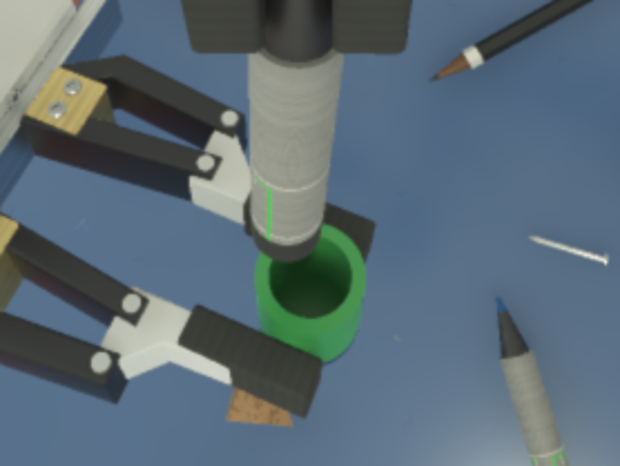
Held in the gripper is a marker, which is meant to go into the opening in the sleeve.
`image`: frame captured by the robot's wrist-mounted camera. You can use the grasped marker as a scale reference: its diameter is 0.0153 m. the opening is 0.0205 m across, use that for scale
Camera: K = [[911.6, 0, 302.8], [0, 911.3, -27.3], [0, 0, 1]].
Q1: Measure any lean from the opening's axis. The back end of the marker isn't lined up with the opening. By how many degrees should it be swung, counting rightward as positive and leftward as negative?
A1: -2.0°
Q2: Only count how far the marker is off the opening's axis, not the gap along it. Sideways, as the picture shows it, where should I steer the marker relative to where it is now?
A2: Further right
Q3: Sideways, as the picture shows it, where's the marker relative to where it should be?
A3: Too far left
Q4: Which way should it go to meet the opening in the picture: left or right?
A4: Right
